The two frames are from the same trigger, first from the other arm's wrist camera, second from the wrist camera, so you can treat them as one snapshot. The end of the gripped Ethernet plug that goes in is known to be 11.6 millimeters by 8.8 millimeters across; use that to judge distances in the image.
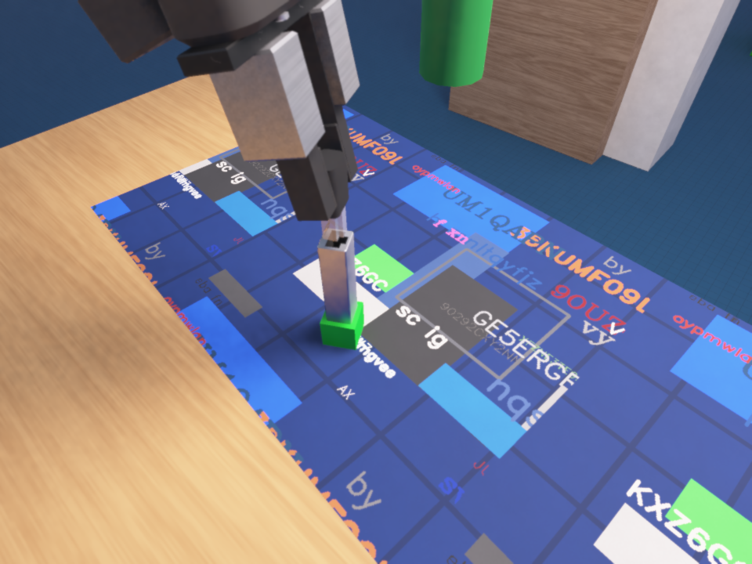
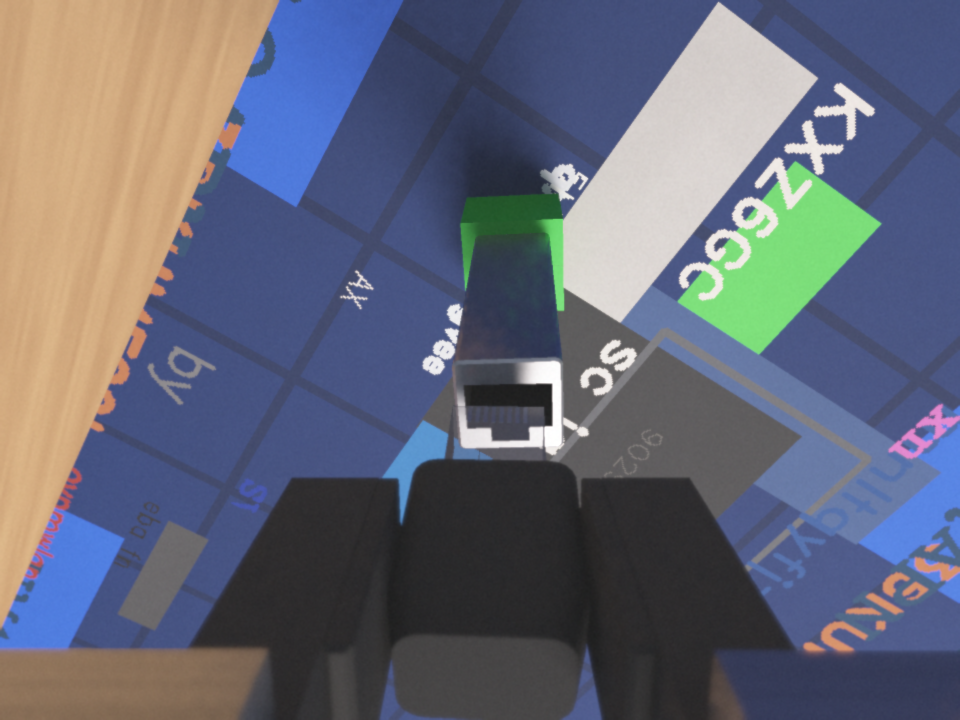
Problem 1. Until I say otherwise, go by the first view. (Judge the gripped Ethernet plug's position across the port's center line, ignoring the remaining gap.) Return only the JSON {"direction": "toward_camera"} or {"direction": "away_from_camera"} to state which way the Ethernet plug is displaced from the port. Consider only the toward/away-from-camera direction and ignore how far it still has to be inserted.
{"direction": "toward_camera"}

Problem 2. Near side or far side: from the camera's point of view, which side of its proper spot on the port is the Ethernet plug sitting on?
Near side

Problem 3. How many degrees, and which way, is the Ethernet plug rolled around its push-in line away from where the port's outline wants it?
3° clockwise.

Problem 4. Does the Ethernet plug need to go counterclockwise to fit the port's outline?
Yes

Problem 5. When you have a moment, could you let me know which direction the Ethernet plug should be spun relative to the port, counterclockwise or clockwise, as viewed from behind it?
Counterclockwise
